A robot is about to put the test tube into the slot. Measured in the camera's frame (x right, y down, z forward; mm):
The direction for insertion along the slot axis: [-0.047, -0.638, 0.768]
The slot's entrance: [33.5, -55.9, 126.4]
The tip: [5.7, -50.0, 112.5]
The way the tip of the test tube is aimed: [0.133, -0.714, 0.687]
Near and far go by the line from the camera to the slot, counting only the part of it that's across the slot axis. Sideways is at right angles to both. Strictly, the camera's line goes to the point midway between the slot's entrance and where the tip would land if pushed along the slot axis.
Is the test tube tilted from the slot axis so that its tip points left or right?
Right
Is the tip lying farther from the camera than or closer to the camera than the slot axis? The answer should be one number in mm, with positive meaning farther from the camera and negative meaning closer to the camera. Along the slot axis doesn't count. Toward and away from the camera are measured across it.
-20
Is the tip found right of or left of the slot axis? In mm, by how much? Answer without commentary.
21 mm left
